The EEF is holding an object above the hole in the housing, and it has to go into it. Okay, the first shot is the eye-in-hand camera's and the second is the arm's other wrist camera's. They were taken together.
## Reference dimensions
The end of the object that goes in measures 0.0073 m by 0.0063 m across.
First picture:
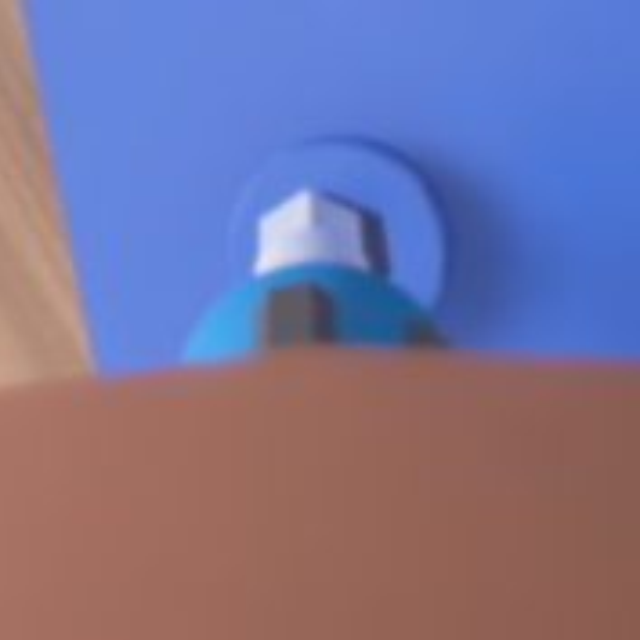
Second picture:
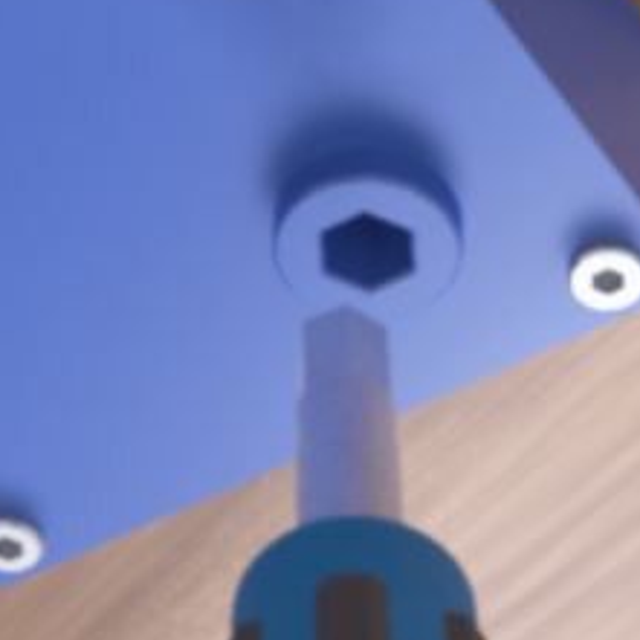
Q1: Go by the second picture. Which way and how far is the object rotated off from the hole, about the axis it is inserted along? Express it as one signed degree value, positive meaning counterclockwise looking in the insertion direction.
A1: -8°
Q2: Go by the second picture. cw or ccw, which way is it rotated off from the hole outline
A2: cw
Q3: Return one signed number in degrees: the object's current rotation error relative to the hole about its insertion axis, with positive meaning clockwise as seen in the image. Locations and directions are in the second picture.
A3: 8
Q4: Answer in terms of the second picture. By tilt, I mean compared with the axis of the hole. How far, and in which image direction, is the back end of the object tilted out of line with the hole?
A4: 3° to the right
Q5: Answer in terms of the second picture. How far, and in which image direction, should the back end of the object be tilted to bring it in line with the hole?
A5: 3° to the left
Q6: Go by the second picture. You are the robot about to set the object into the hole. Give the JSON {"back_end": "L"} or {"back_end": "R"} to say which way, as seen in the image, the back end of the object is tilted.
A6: {"back_end": "R"}
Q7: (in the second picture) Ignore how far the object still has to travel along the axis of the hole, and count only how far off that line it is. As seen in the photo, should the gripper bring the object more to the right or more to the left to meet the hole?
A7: It should bring it more to the right.
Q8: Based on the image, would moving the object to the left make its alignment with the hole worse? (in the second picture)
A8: Yes
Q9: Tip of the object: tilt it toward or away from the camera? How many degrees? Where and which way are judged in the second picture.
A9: Toward, 12°
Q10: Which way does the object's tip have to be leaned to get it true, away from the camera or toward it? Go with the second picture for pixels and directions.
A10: Toward
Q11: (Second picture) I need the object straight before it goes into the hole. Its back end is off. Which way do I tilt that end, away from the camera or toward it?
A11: Away from the camera.
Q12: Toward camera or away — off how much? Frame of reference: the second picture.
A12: 1.0 mm away from the camera.
